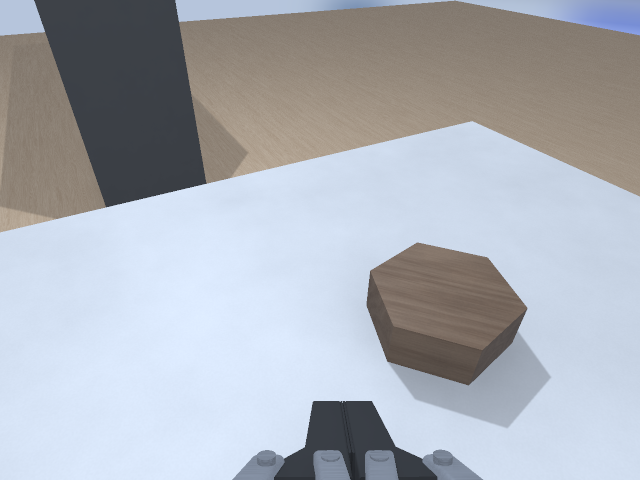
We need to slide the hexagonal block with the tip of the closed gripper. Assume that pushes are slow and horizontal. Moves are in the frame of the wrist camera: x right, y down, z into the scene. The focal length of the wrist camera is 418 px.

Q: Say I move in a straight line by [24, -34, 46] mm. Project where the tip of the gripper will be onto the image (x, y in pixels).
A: [390, 294]

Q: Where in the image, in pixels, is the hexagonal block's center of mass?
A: [440, 306]

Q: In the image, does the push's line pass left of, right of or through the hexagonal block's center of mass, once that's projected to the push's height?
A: Left of it

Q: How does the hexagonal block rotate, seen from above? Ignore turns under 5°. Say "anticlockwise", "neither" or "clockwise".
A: clockwise
